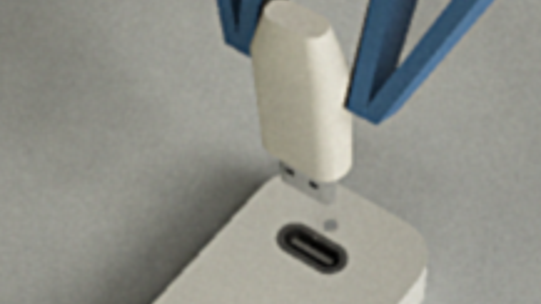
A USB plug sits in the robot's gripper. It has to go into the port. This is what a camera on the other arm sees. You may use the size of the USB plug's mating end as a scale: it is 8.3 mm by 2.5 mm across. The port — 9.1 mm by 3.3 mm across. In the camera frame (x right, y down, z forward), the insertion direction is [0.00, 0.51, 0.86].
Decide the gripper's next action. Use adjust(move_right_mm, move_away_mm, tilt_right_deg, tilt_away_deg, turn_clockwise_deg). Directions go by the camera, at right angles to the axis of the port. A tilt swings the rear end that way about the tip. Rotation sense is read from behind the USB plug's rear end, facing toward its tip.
adjust(-0.1, -0.2, 0, 0, 0)
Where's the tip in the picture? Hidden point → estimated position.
(309, 188)
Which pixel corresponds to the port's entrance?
(311, 248)
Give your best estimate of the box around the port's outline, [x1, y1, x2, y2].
[283, 228, 340, 268]
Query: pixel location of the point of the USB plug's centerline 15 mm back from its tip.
(303, 109)
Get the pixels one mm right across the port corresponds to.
7.2
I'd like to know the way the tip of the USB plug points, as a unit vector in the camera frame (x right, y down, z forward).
[0.01, 0.52, 0.86]
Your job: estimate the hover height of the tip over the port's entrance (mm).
13.4
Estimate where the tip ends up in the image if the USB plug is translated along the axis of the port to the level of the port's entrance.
(312, 246)
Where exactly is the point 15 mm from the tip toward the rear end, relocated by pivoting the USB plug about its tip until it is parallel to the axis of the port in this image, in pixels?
(304, 109)
